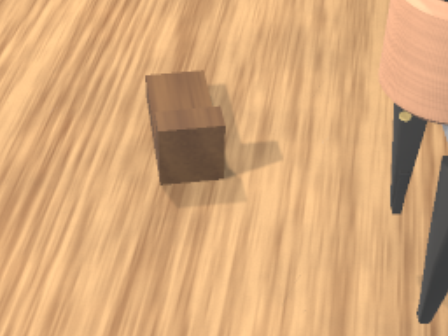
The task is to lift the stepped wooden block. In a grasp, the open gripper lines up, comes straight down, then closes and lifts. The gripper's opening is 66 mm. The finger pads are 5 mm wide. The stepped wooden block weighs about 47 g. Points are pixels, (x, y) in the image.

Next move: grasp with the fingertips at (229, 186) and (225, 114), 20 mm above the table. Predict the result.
A finger catches its edge, and pushes it aside.
